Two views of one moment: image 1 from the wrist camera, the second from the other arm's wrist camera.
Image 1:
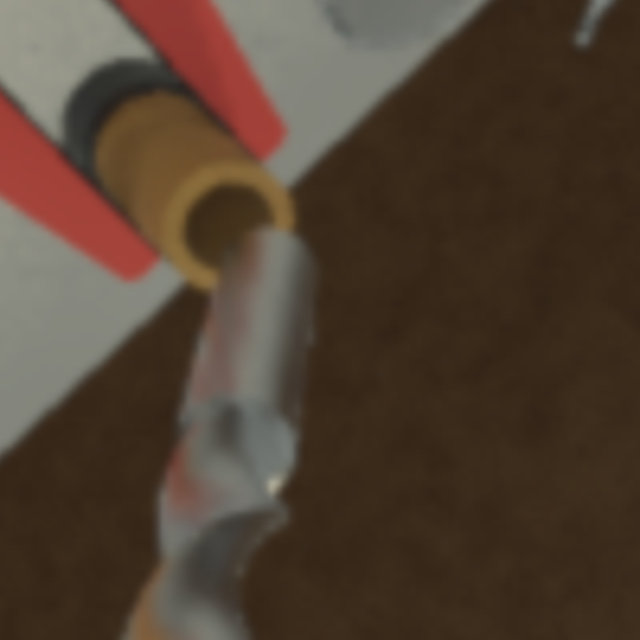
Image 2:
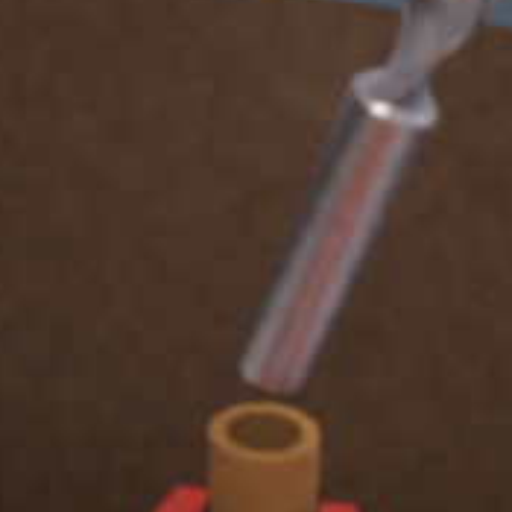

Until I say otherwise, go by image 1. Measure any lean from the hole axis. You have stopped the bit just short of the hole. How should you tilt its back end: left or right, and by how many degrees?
Right, 24°

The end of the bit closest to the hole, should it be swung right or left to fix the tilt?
It should be swung left.

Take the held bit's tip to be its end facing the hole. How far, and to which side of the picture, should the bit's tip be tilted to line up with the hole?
24° to the left

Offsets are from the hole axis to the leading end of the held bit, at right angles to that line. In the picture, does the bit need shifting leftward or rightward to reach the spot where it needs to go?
It needs shifting leftward.

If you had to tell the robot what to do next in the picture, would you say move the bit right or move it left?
I'd say move it left.

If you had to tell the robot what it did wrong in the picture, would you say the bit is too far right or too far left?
I'd say it's too far right.

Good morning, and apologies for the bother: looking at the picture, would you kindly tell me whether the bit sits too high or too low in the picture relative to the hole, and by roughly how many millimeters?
Too low, by 2.4 mm

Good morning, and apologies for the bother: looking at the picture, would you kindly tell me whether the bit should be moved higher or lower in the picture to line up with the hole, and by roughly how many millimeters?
Higher, by 2.4 mm
